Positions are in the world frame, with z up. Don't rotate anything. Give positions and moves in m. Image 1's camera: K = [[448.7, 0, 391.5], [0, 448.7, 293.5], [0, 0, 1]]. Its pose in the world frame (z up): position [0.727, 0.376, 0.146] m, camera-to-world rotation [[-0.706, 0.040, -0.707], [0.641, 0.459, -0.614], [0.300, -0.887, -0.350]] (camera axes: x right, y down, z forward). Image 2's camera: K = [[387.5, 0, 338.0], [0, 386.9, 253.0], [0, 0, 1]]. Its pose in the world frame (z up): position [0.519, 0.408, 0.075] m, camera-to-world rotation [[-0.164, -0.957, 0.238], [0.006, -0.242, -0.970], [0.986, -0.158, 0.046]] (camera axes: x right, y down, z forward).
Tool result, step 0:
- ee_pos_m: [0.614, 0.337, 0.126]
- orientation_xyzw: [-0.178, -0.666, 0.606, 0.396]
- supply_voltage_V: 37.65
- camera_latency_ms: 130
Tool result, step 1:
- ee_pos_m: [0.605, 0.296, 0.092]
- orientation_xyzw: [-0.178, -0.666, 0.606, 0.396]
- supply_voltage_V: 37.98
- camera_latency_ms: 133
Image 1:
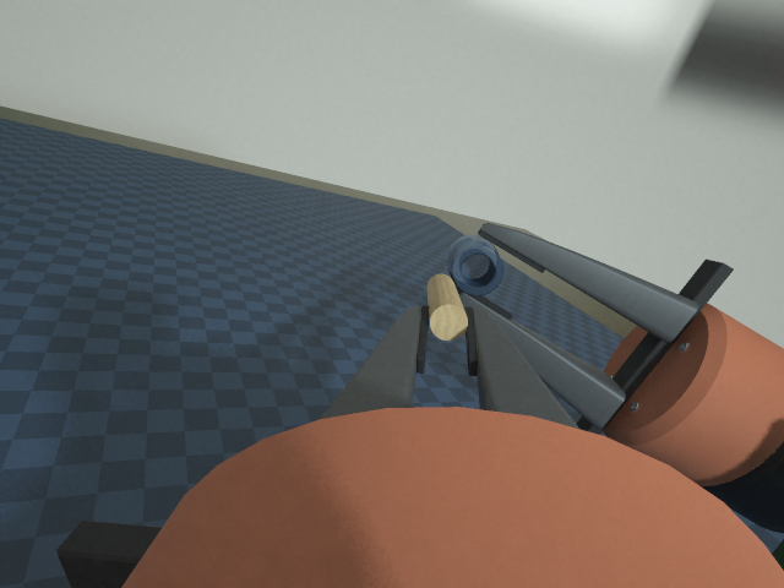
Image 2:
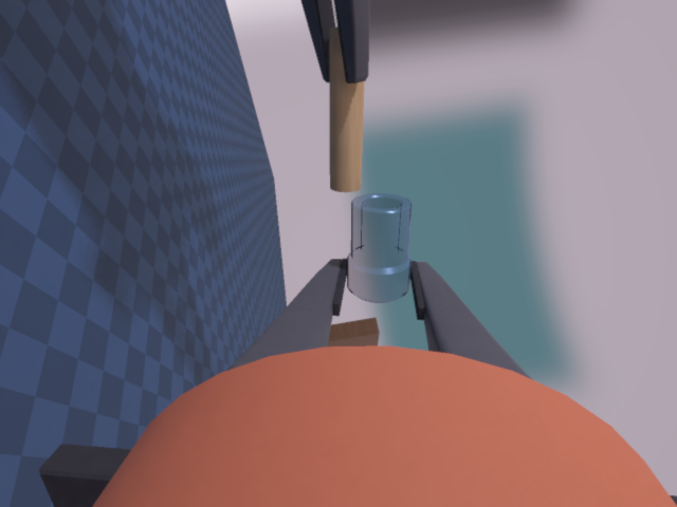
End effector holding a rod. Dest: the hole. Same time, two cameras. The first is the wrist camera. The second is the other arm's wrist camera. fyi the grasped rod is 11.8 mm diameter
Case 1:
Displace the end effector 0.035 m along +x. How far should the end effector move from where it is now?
[0.035, 0.000, 0.000]
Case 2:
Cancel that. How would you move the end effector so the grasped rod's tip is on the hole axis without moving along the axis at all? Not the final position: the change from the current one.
[-0.009, 0.009, 0.011]
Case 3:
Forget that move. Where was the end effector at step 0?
[0.614, 0.337, 0.126]
